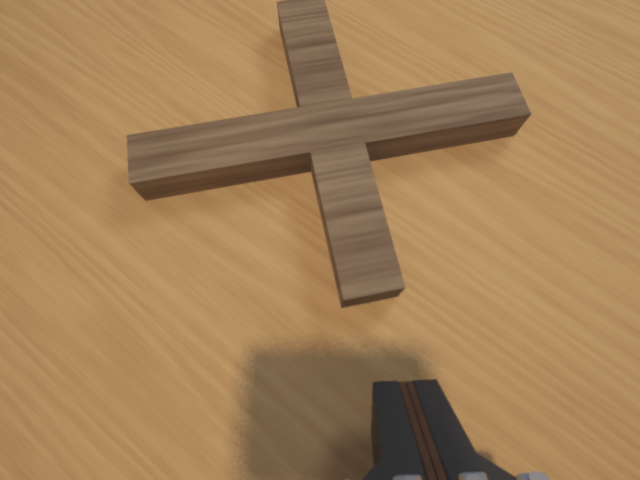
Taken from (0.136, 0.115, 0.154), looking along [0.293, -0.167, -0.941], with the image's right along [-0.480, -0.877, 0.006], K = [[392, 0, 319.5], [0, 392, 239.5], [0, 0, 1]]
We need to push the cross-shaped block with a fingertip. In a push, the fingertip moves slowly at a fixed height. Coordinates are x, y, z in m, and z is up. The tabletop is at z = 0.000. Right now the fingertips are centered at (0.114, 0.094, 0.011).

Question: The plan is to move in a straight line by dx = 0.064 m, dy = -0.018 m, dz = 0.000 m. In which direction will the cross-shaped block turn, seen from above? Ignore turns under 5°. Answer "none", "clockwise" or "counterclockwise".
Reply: none
